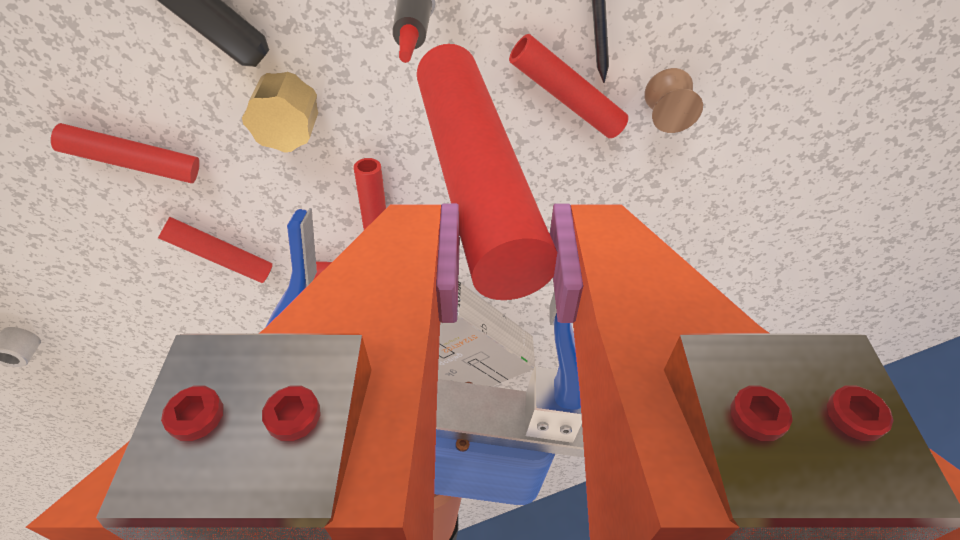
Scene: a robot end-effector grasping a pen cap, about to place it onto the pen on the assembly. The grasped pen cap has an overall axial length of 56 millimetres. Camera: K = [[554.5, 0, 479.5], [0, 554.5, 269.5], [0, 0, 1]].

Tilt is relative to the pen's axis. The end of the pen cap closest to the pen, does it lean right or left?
It leans left.

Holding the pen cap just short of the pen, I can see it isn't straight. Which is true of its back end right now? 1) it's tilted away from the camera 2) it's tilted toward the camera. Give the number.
2

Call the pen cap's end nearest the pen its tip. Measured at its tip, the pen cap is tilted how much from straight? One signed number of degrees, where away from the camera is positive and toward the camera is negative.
+2.9°

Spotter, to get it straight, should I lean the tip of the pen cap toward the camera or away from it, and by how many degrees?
Toward the camera, 2.9°

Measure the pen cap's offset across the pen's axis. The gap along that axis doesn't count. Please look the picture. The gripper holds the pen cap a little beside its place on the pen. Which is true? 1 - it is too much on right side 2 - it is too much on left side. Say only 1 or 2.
1

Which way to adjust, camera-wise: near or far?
Far.

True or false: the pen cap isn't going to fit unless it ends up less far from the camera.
False
